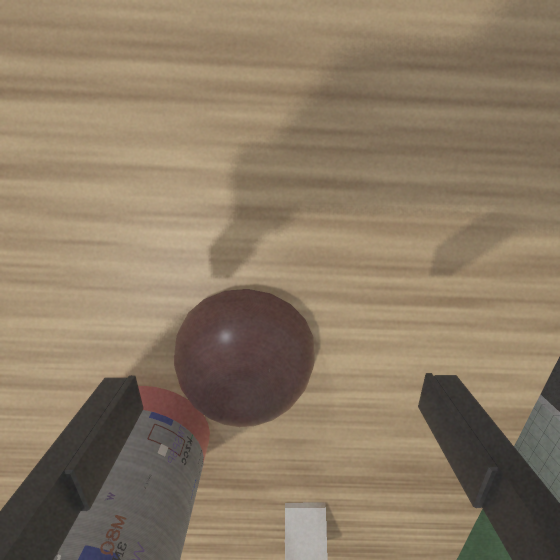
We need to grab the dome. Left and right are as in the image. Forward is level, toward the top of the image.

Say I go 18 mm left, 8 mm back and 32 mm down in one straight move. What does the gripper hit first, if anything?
Nothing
